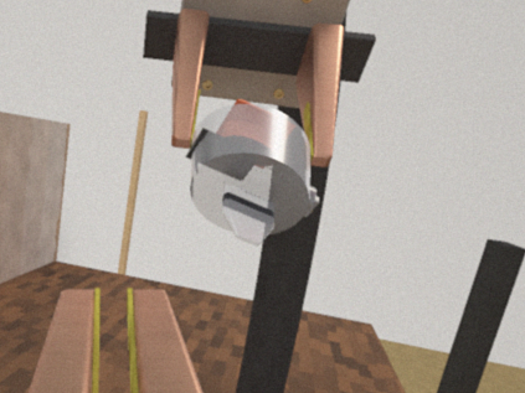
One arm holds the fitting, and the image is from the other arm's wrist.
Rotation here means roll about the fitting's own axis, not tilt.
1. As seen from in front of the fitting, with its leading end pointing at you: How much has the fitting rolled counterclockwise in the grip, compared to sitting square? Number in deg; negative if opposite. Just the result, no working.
-19
